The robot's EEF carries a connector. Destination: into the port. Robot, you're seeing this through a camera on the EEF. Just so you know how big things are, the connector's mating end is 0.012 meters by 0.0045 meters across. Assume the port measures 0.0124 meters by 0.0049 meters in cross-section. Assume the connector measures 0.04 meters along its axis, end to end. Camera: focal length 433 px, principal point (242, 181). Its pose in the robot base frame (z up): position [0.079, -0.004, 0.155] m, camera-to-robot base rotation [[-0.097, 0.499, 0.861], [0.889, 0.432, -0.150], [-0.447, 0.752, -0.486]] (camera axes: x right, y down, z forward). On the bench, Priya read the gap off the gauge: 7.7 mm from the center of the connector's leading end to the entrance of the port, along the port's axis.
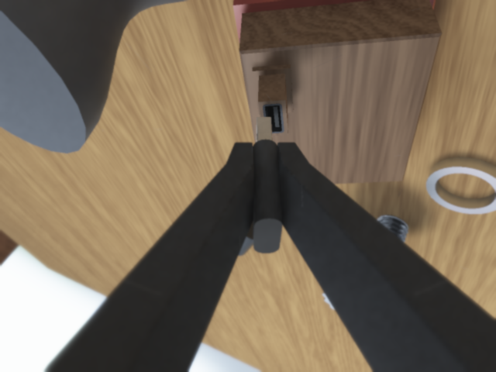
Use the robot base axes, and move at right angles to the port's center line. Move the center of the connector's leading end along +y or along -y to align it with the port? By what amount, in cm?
0.36 cm +y

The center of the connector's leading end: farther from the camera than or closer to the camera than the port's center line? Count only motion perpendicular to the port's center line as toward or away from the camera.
Closer

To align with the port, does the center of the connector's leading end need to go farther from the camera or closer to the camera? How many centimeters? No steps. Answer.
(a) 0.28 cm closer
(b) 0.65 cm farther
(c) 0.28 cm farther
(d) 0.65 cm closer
c

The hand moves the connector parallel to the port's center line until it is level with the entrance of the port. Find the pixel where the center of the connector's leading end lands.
(263, 113)

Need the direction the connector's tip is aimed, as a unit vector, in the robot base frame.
[0.14, -0.43, -0.89]

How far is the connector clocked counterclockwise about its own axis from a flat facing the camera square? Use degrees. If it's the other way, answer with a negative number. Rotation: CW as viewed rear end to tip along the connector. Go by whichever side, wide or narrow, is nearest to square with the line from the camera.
-4

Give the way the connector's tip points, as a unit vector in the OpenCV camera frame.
[0.00, -0.79, 0.62]

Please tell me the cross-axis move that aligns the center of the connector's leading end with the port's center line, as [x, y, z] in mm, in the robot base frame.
[2.2, 3.6, -1.3]

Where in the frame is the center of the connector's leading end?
(263, 130)

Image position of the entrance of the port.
(273, 119)

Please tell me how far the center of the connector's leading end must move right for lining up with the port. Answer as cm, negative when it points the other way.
0.34

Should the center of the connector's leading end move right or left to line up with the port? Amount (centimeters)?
0.34 cm right

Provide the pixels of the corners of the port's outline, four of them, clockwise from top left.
(264, 106), (279, 105), (282, 131), (268, 132)

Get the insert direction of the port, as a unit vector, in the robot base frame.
[0.11, -0.40, -0.91]

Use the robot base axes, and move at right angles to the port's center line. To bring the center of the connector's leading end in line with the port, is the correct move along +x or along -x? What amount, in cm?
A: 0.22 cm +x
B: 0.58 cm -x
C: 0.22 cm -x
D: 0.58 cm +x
A

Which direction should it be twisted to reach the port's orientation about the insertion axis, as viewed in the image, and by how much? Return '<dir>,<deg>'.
counterclockwise,8

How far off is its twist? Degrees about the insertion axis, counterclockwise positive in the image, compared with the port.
-8

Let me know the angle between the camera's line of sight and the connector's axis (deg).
45

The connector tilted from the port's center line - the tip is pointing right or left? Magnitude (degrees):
3° left

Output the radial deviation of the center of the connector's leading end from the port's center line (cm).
0.44
